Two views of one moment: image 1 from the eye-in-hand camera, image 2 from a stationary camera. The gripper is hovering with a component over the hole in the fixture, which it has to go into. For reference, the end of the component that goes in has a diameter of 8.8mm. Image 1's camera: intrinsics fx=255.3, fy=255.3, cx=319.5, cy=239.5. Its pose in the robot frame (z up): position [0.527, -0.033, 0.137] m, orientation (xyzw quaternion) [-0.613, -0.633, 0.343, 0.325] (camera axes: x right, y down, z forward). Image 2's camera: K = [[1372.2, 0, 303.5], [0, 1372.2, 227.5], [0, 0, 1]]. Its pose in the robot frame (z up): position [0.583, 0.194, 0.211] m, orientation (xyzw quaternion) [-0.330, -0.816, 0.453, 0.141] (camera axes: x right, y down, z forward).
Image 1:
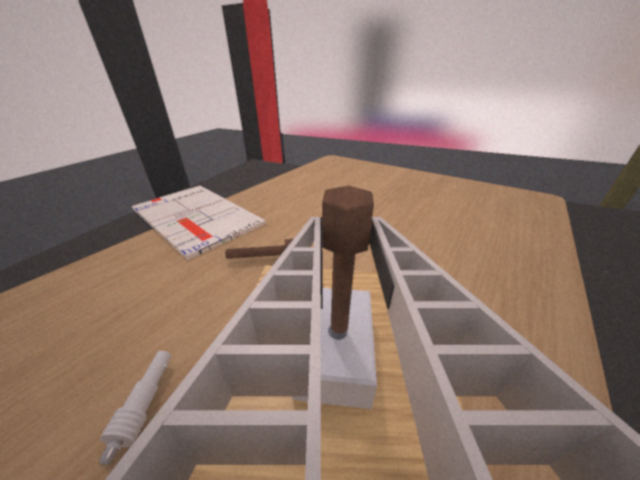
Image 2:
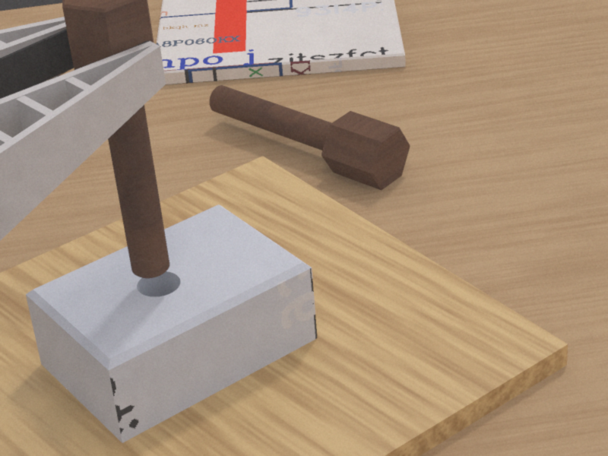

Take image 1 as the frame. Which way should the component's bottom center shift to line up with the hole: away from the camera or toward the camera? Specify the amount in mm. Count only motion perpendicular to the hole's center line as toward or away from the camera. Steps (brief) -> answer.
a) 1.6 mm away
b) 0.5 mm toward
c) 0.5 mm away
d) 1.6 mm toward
Image 1: bottom at x=339, y=326, hole at x=337, y=331
Image 2: bottom at x=150, y=268, hole at x=158, y=283
Let g be the gap along the axis, d the offset away from image 1's camera, and s the offset to the right in image 1
s ≈ 0.5 mm
In image 1 it looks 2.0 mm out along the axis: 0.6 g + 0.8 d = 2.0
In image 2 it looks -1.2 mm across the axis (right is positive): 0.88 d + 0.47 s = -1.2
Solving: g = 5.5 mm, d = -1.6 mm
=> a
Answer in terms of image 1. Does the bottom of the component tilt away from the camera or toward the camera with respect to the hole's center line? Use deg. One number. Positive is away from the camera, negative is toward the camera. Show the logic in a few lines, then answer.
Bottom at x=339, y=326
50 mm back along its center line: x=345, y=241
If it were straight, that would be at x=343, y=240
The difference has a component of 1.2 px toward the camera
At about 1.49 px/mm, that's 1.2 / 1.49 = 0.8 mm
Its top leans asin(0.8 / 50) = 1° that way, so its bottom points away from the camera
=> 1
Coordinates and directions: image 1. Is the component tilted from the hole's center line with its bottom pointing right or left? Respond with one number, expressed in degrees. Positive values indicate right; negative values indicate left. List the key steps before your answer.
Bottom at x=339, y=326
50 mm back along its center line: x=345, y=241
If it were straight, that would be at x=343, y=240
The difference has a component of 1.4 px right
At about 2.69 px/mm, that's 1.4 / 2.69 = 0.5 mm
Its top leans asin(0.5 / 50) = 1° that way, so its bottom points left
=> -1
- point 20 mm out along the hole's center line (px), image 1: x=339, y=303
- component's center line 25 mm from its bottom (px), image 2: x=135, y=175
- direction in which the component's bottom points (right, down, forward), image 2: [0.07, 0.82, 0.56]
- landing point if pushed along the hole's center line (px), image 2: x=154, y=287
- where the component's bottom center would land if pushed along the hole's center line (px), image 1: x=338, y=333
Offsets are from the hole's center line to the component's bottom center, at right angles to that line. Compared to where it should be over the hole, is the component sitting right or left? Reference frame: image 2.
left
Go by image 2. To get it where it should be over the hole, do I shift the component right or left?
right
